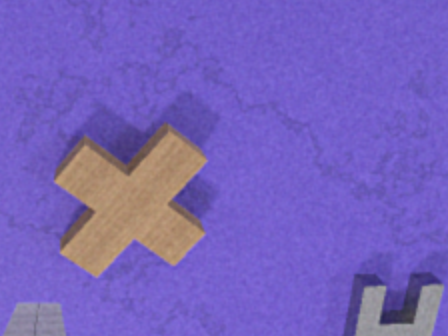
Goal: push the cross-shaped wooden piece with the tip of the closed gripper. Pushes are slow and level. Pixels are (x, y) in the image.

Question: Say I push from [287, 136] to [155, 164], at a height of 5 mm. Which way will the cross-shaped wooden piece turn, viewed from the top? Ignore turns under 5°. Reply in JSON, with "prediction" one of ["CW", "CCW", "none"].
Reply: {"prediction": "CCW"}

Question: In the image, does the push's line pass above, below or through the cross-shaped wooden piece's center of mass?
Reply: Above it

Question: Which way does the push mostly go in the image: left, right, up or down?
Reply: left
